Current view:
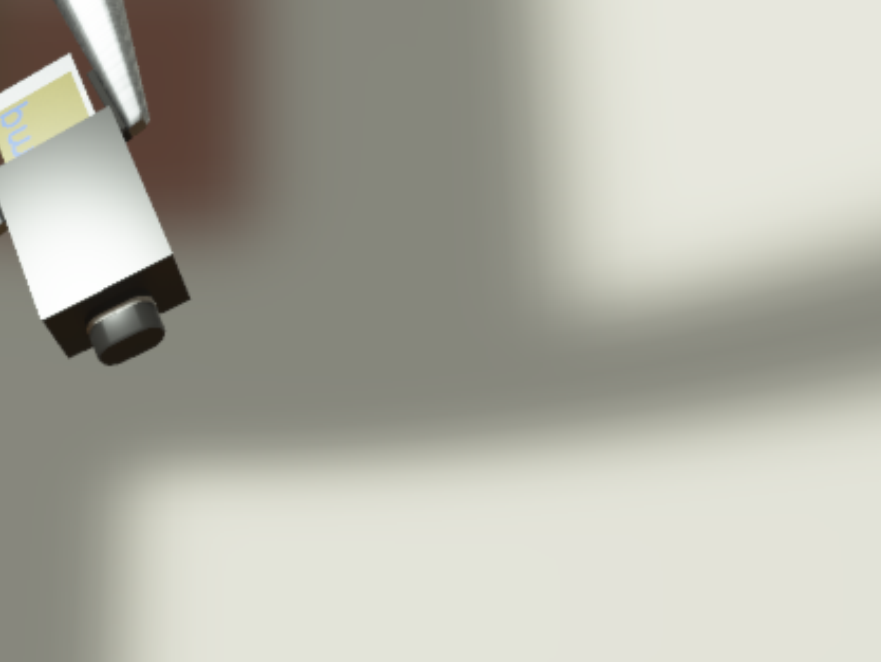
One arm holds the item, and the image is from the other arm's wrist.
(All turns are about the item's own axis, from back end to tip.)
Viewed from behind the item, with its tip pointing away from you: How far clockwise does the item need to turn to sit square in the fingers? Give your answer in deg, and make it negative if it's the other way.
6
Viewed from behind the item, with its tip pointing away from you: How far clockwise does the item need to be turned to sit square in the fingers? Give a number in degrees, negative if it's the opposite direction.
6
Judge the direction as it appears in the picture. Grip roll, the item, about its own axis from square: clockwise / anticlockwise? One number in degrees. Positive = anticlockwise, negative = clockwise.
-6
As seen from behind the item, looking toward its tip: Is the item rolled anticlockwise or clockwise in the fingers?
anticlockwise
